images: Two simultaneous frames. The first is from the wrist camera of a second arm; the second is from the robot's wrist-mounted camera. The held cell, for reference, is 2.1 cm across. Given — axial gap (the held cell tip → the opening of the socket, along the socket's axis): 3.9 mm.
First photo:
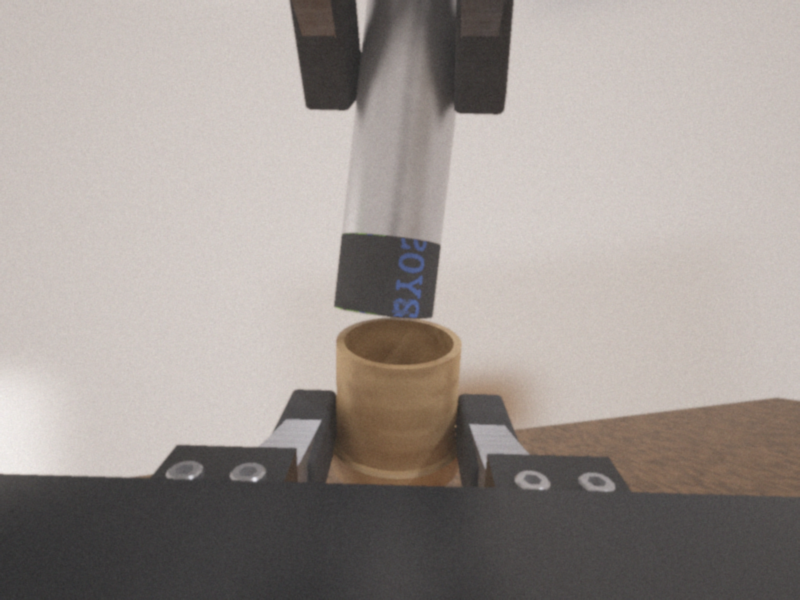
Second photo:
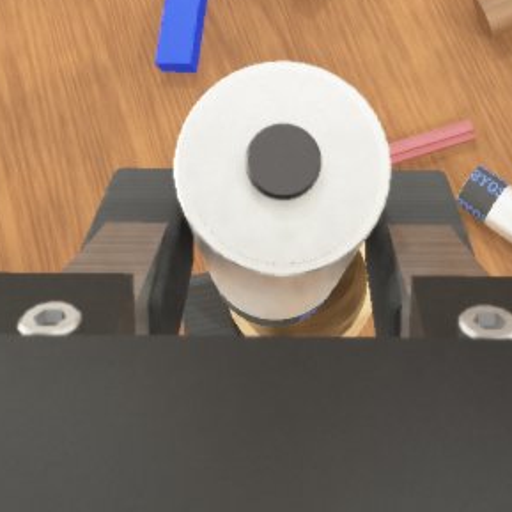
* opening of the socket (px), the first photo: [399, 340]
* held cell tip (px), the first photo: [383, 313]
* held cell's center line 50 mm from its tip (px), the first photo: [410, 74]
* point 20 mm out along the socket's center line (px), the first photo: [402, 244]
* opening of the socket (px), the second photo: [300, 281]
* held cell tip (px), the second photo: [274, 259]
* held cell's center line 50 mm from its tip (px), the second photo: [279, 201]
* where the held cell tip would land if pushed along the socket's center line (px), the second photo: [274, 254]
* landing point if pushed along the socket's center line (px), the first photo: [382, 330]

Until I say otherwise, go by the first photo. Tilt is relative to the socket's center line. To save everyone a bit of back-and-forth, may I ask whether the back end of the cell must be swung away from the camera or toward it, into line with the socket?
Toward

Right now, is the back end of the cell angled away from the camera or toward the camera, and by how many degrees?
Away from the camera, 17.5 degrees

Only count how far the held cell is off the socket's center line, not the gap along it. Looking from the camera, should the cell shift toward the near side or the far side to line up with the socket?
Near side

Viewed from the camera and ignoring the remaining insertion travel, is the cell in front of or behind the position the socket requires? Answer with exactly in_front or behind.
behind

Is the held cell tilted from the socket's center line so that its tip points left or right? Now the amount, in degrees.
left, 4.9 degrees

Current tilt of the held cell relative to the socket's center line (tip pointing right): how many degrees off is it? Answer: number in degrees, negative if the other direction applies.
-4.9

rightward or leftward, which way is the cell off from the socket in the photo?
leftward

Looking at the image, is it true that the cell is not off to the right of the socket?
Yes
